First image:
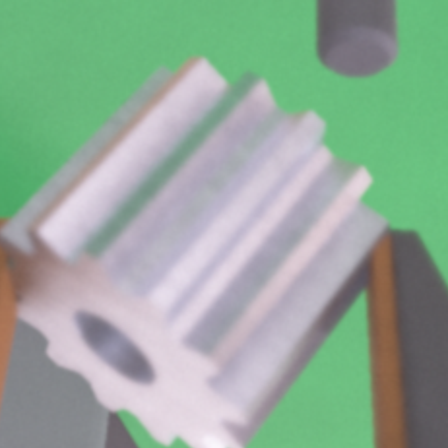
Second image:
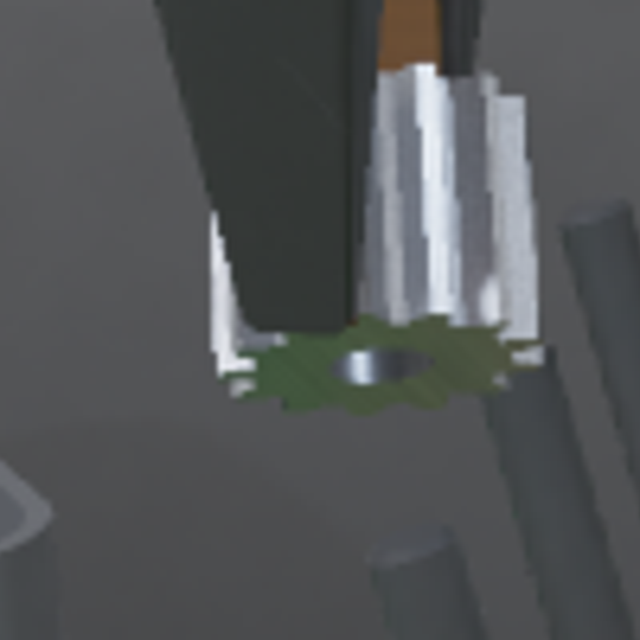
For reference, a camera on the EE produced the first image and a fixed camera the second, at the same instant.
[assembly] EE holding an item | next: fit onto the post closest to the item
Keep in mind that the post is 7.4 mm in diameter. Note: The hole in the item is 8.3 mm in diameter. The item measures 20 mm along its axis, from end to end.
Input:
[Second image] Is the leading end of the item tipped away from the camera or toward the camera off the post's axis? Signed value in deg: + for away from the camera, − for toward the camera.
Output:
-32
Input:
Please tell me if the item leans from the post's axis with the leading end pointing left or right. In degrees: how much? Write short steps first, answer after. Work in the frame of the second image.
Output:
Leading end at (381, 365)
10 mm back along its center line: (374, 244)
If it were straight, that would be at (345, 245)
The difference has a component of 28.4 px right
At about 12.88 px/mm, that's 28.4 / 12.88 = 2.2 mm
Its tail end leans asin(2.2 / 10) = 13° that way, so its leading end points left
Final answer: Left, 13 degrees
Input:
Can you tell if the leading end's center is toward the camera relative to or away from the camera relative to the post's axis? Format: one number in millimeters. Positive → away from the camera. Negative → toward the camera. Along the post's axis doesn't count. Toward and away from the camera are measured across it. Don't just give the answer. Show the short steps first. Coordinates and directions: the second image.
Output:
The second image: leading end at (381, 365), post at (409, 537)
The first image: leading end at (264, 173), post at (357, 59)
Let g be the gap along the axis, d the offset away from the second image's camera, and s the offset to the right in the second image
s ≈ 1.7 mm
In the second image it looks 13.4 mm out along the axis: 0.96 g + 0.26 d = 13.4
In the first image it looks -8.3 mm across the axis (right is positive): -0.97 d - 0.23 s = -8.3
Solving: g = 11.8 mm, d = 8.2 mm
Final answer: 8.2
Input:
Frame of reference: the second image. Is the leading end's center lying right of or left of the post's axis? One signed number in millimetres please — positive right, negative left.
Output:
1.7
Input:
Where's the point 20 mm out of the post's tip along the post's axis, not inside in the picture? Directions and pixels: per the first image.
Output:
(363, 256)
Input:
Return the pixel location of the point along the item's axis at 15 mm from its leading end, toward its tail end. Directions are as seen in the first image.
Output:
(156, 298)
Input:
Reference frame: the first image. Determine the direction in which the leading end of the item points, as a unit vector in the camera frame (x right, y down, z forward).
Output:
[0.57, -0.63, 0.53]
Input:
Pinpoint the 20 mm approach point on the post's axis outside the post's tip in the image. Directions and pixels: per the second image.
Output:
(336, 293)
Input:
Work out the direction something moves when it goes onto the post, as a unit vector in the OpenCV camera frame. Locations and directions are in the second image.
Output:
[0.26, 0.96, 0.14]
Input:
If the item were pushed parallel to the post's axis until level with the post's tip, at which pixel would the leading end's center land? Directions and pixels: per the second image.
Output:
(422, 504)
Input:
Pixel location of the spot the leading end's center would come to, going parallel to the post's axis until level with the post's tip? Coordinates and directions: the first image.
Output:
(266, 63)
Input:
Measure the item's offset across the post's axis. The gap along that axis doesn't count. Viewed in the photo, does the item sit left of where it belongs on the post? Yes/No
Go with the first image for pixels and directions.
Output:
Yes
